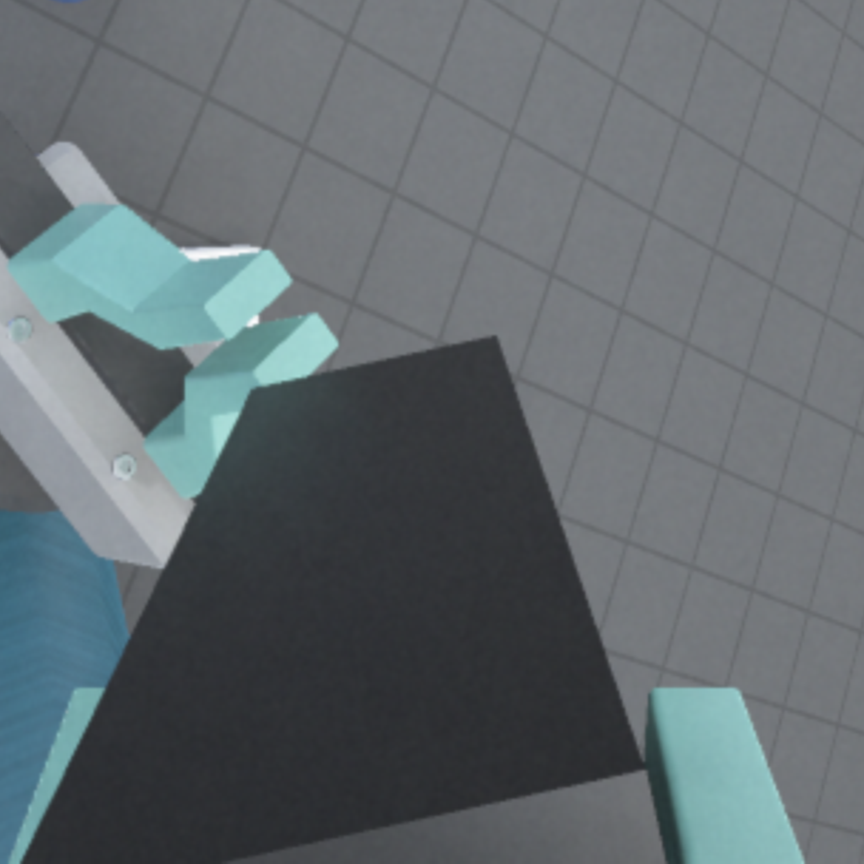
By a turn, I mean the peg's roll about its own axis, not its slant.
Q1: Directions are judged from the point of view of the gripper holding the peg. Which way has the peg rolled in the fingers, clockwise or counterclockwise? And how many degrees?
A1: counterclockwise, 12°
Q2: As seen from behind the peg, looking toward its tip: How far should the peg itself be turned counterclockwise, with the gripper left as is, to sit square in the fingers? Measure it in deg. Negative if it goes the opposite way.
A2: -12
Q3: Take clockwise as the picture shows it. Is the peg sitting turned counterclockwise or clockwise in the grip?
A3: counterclockwise
